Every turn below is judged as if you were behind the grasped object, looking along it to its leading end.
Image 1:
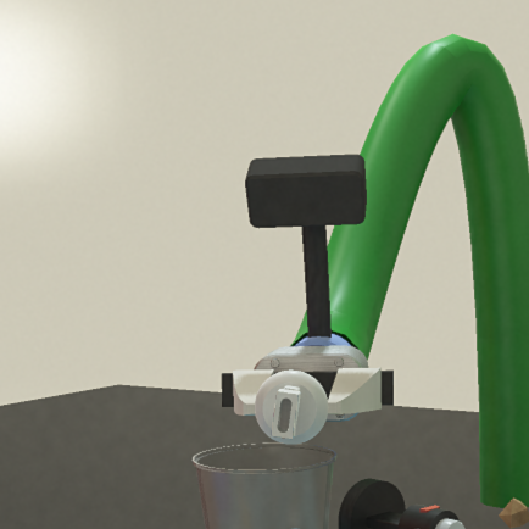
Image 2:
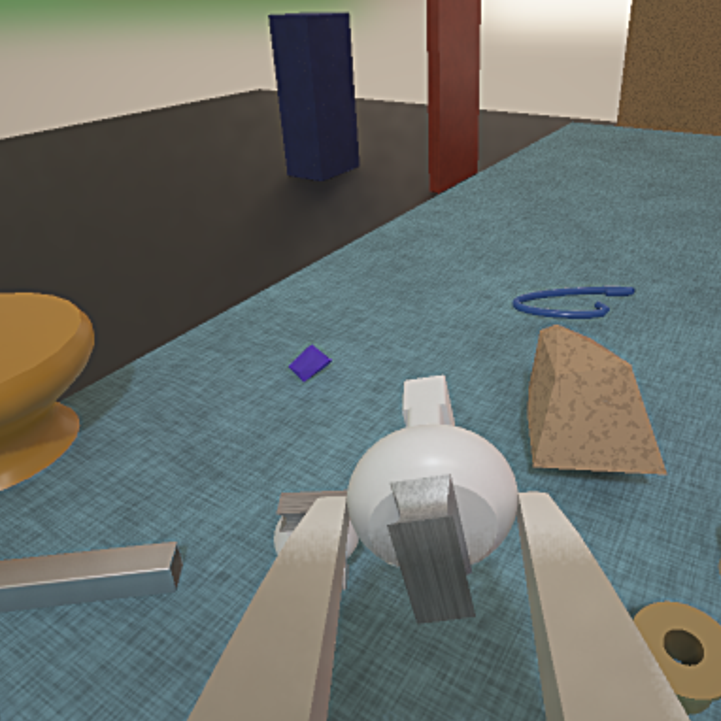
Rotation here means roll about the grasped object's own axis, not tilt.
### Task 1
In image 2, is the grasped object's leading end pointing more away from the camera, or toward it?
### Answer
Away

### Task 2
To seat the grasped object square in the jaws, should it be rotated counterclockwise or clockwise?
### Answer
Clockwise

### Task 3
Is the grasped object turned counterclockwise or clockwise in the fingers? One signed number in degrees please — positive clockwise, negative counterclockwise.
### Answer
-9
